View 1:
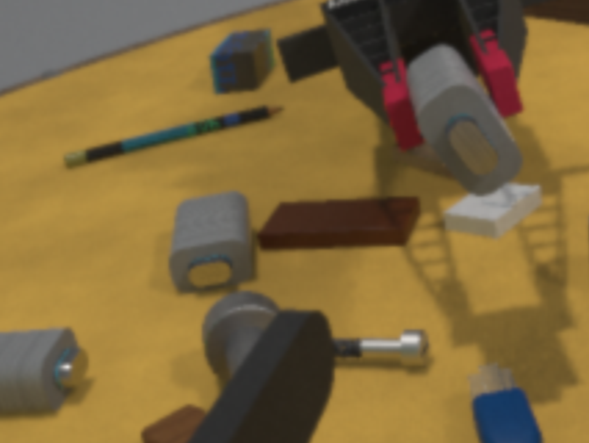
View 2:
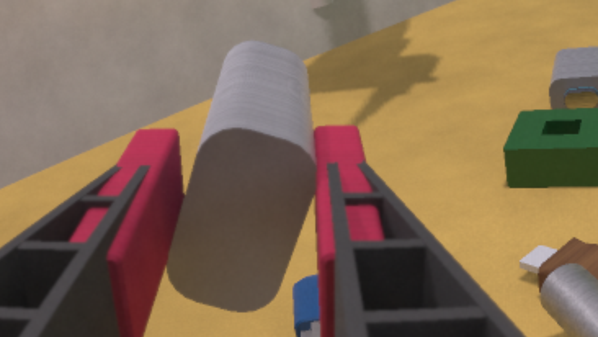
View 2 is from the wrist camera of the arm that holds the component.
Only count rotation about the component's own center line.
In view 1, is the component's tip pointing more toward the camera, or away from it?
Toward
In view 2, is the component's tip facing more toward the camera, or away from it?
Away
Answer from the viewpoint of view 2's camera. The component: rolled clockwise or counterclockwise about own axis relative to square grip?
Clockwise
